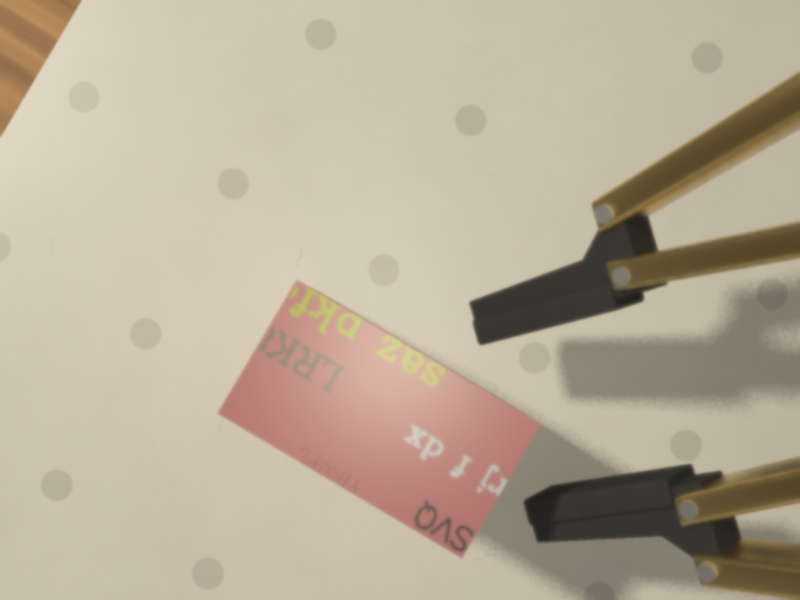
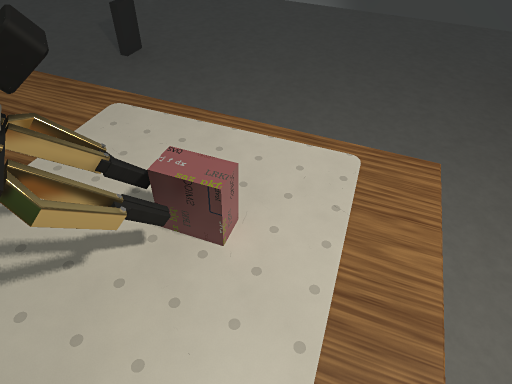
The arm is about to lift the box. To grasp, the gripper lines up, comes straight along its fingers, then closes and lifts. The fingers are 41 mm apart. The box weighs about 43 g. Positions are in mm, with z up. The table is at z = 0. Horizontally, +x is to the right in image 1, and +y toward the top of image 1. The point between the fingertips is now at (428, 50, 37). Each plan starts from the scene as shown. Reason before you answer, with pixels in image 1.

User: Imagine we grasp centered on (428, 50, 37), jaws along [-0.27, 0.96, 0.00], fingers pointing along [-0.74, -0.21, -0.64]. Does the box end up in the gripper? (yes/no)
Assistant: Open fingertips: (494, 341) and (537, 492)
Their height above the table: 37 mm
Way in: clear.
The fingers overlap it by 8 mm from their tips.
They meet a corner or a slope.
That's too steep for friction to hold.
Answer: no

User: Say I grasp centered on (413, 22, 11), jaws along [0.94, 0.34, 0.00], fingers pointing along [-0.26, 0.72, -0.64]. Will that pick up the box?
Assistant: Open fingertips: (388, 531) and (524, 482)
Their height above the table: 11 mm
Way in: clear.
The fingers overlap it by 8 mm from their tips.
They meet a corner or a slope.
That's too steep for friction to hold.
Answer: No.
